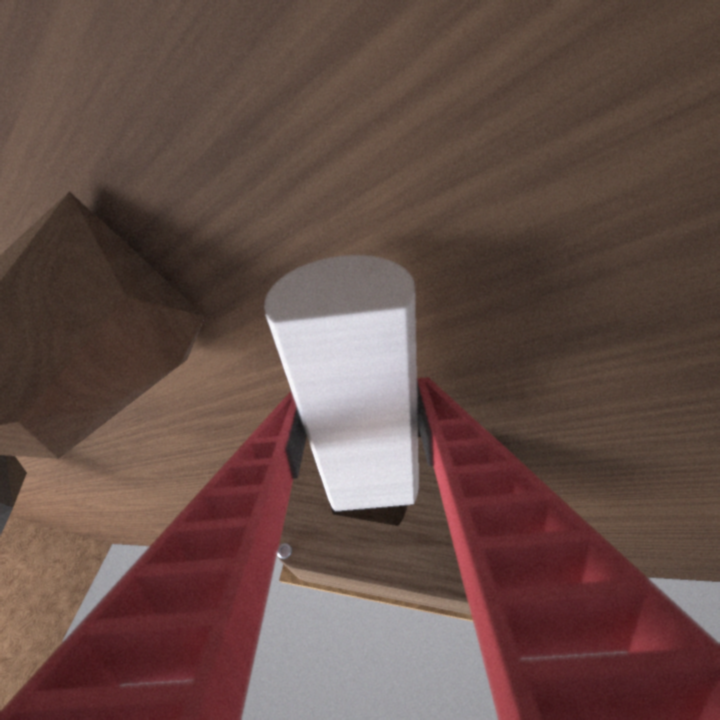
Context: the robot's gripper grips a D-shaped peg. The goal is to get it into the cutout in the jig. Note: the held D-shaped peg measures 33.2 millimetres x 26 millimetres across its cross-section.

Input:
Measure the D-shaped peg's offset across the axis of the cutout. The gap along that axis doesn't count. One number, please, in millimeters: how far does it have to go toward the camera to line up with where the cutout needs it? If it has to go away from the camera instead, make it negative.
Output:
-3.4 mm
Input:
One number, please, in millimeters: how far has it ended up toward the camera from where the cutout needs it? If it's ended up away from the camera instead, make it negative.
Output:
+3.4 mm
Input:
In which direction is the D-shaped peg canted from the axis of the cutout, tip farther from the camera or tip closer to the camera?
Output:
Closer
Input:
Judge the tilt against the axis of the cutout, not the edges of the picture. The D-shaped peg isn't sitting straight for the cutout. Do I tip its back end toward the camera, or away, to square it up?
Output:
Toward
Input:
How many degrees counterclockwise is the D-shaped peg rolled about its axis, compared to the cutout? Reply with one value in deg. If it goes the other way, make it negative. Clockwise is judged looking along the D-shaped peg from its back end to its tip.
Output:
13
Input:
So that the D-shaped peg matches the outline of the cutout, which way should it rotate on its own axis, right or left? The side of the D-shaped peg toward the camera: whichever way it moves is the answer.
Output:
Left
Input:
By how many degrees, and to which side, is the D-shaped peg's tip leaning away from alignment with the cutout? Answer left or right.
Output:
7 degrees, right
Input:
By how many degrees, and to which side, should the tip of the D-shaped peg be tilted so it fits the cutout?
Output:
7° to the left
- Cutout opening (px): [368, 497]
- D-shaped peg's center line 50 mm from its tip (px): [355, 387]
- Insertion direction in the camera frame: [0.01, 0.60, 0.80]
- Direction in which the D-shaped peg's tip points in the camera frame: [0.11, 0.74, 0.67]
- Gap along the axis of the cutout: 28.8 mm
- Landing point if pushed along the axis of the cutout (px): [371, 505]
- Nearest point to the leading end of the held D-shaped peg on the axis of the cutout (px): [369, 473]
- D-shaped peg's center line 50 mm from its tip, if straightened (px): [375, 417]
